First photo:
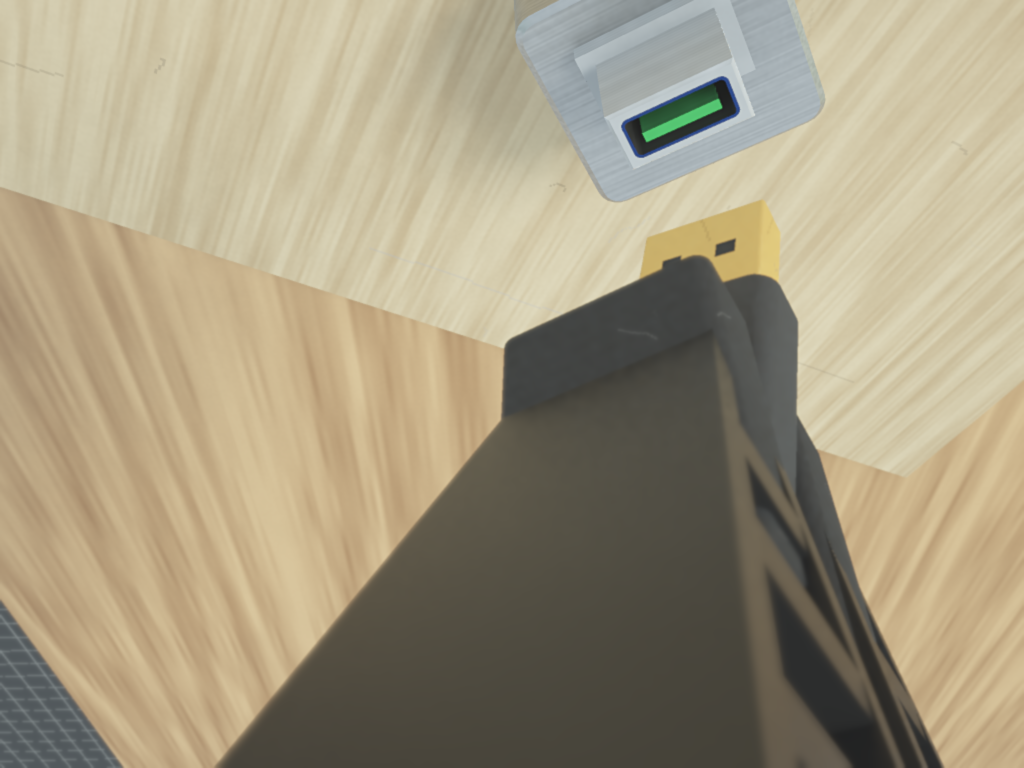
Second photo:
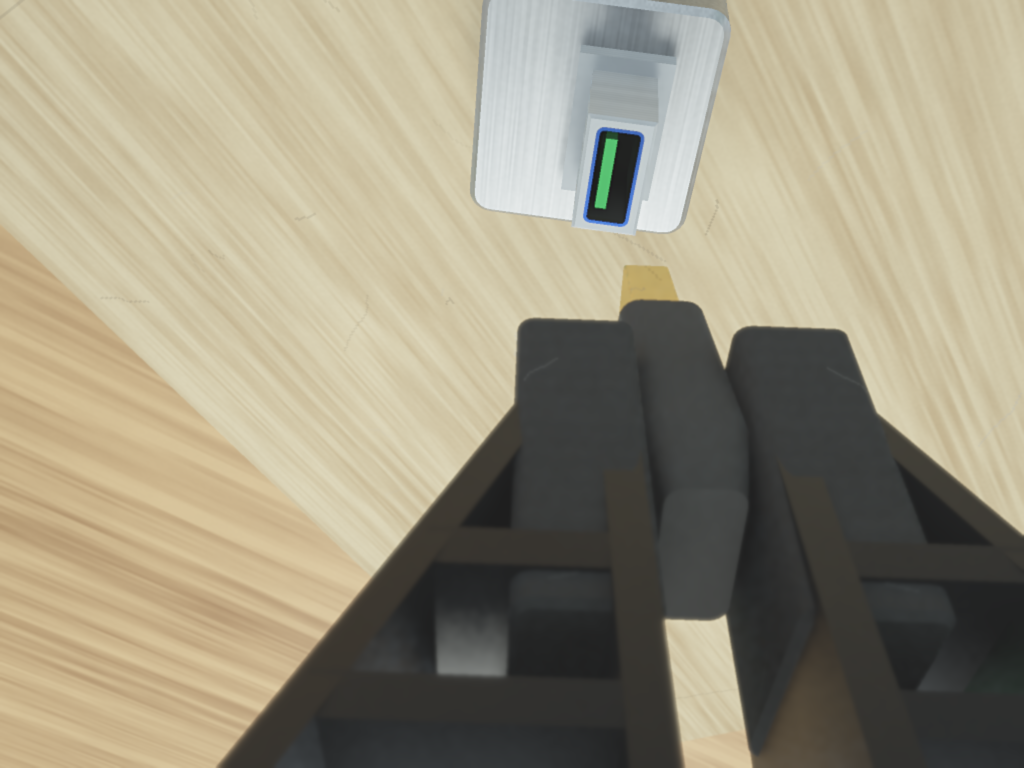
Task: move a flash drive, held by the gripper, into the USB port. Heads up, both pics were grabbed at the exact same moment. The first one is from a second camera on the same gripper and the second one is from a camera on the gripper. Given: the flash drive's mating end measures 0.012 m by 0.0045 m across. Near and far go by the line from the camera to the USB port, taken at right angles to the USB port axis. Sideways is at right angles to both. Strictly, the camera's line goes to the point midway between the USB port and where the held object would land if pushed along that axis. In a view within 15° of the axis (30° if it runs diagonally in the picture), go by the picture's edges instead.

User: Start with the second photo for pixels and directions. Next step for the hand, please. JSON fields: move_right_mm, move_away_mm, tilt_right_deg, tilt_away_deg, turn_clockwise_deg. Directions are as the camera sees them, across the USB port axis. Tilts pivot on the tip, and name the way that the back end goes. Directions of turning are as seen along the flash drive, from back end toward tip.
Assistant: {"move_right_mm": -3.6, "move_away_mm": -1.1, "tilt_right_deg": -6, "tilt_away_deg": 12, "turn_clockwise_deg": 4}

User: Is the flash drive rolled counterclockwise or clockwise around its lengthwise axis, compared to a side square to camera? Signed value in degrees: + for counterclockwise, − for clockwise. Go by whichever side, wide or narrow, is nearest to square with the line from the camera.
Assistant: -18
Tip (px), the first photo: [712, 234]
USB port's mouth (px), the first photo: [680, 118]
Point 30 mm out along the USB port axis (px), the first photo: [724, 283]
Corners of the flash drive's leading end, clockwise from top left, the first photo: [645, 236], [763, 197], [781, 233], [665, 269]
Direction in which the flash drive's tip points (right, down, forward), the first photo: [0.21, -0.73, 0.65]
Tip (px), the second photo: [640, 318]
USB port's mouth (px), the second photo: [612, 178]
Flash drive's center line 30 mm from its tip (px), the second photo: [680, 487]
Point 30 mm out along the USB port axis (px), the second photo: [603, 326]
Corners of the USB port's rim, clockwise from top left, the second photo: [600, 129], [642, 135], [624, 224], [585, 219]
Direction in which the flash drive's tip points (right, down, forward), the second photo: [0.01, -0.49, 0.87]
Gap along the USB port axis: 27.1 mm
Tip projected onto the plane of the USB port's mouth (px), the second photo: [642, 186]
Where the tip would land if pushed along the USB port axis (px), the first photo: [673, 90]
